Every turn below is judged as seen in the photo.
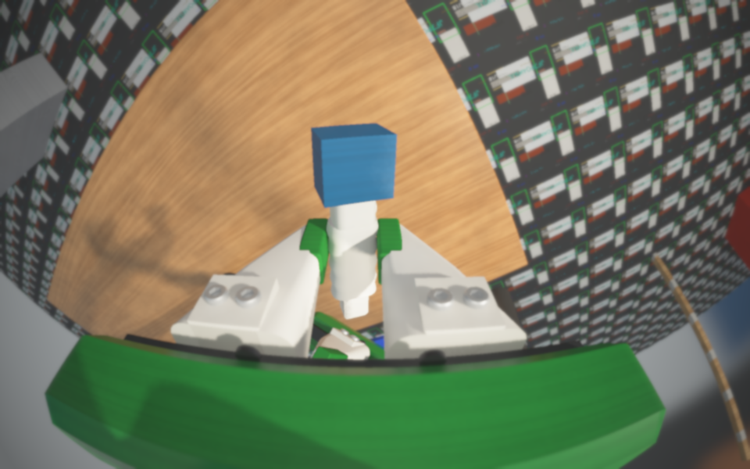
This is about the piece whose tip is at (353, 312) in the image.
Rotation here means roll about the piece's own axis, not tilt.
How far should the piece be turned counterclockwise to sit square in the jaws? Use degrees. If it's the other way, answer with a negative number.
-19
